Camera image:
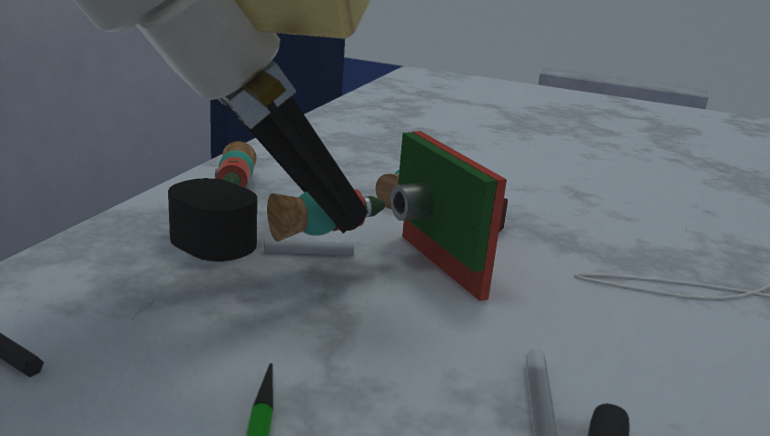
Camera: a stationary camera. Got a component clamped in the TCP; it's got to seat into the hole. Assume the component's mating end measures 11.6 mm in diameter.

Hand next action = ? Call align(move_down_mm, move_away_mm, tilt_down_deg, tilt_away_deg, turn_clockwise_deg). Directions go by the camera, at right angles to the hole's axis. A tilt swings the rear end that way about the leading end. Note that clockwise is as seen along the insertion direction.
align(0.0, 0.0, 0, 0, 0)
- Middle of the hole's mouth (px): [399, 203]
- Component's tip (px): [383, 204]
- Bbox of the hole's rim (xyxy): [393, 191, 404, 214]
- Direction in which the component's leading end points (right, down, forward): [0.89, -0.11, 0.45]
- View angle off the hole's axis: 62 deg

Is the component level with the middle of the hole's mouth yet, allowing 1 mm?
No
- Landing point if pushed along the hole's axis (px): [399, 203]
